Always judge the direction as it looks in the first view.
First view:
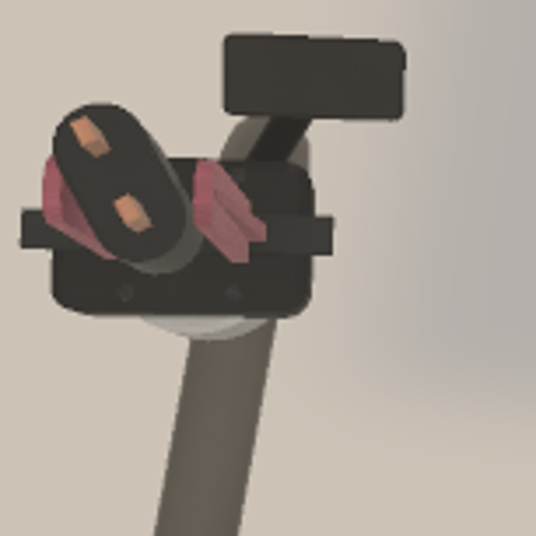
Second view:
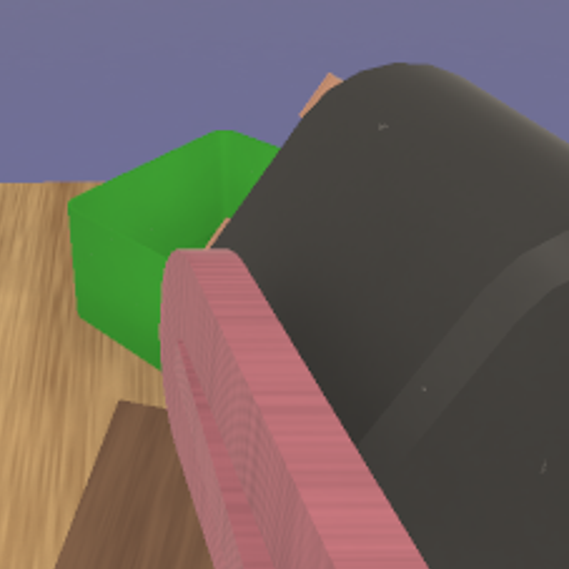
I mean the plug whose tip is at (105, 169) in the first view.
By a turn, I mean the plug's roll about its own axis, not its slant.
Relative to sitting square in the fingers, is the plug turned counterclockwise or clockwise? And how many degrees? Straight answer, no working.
Counterclockwise, 30°
